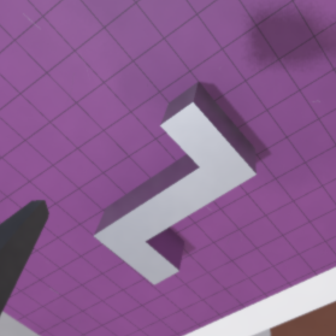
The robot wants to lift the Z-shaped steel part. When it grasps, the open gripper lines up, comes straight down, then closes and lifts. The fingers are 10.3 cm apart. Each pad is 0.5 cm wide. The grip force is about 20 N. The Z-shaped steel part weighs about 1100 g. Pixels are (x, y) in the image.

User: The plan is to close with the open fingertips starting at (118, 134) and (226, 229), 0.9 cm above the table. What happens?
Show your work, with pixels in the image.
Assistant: Way in: clear.
The fingers overlap it by 2.1 cm from their tips.
Width at the pads: 2.4 cm
Once gripped, the pads press on it head-on.
Weight: about 1100 g
Center of mass: (174, 192), 0.2 cm horizontally from the middle of where it's gripped
The pads can hold that.
Answer: It's held firmly, and lifts cleanly.
